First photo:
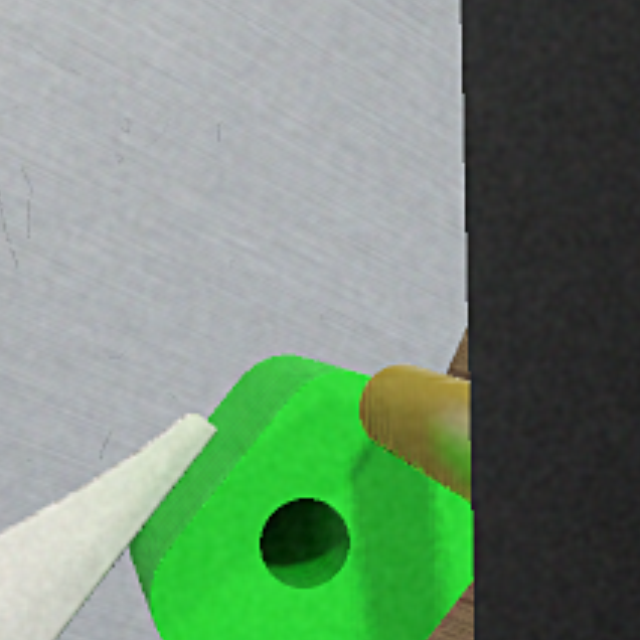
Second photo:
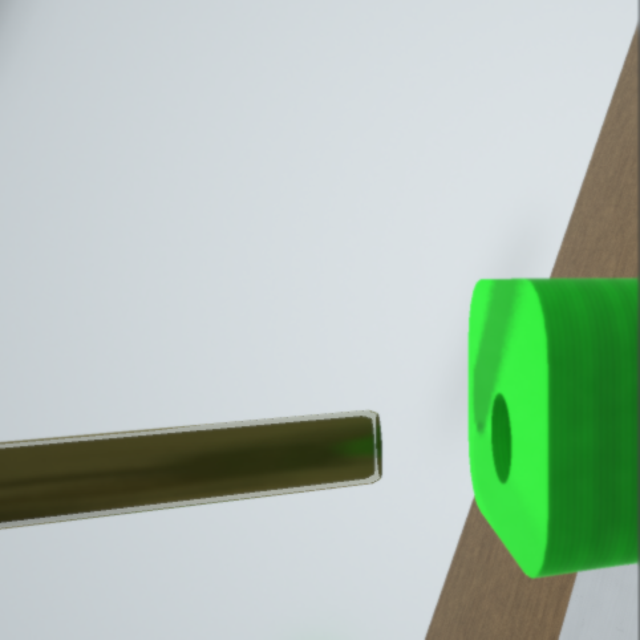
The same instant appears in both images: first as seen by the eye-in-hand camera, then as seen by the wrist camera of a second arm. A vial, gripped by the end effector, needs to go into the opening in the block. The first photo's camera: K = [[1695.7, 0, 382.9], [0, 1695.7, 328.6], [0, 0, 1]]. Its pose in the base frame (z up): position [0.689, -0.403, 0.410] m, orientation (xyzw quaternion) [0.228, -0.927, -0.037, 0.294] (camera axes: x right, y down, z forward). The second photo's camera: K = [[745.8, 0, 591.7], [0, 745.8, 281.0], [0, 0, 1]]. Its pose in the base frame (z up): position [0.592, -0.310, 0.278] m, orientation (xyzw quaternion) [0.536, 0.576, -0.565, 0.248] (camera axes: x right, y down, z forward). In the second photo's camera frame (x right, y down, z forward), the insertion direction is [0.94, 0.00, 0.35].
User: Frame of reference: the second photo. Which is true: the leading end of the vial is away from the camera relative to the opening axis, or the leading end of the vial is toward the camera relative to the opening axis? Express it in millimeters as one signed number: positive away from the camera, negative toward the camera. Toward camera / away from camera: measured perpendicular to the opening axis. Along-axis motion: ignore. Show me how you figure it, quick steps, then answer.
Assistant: The second photo: tip at (379, 445), opening at (500, 437)
The first photo: tip at (401, 408), opening at (305, 543)
Let g be the gap along the axis, d the offset away from the second photo's camera, and s the offset downward in the second photo
s ≈ -0.1 mm
In the second photo it looks 15.0 mm out along the axis: 0.97 g + 0.22 d = 15.0
In the first photo it looks -16.4 mm across the axis (down is positive): -0.95 d + 0.3 s = -16.4
Solving: g = 11.6 mm, d = 17.2 mm
Answer: +17.2

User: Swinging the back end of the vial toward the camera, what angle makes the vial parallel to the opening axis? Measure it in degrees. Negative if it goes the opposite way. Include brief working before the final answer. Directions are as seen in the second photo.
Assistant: If it were straight, the vial would be seen about 86° from end-on
It's seen about 85° from end-on
Its back end leans 86 - 85 = 1° toward the camera, so its tip points away from the camera
Answer: -1

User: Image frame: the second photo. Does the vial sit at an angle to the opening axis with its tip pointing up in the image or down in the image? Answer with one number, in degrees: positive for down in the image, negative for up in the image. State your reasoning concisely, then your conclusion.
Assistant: Tip at (379, 445)
30 mm back along its center line: (94, 475)
If it were straight, that would be at (96, 466)
The difference has a component of 9.0 px down in the image
At about 9.39 px/mm, that's 9.0 / 9.39 = 1.0 mm
Its back end leans asin(1.0 / 30) = 2° that way, so its tip points up in the image
Answer: -2
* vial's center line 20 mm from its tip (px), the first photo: (440, 425)
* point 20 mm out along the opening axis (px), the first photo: (338, 575)
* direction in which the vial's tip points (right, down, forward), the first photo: [-0.16, -0.03, 0.99]
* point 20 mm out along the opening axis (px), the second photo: (302, 452)
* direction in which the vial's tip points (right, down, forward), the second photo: [0.93, -0.03, 0.37]
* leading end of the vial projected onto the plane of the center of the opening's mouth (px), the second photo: (470, 438)
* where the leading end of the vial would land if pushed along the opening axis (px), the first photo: (378, 400)
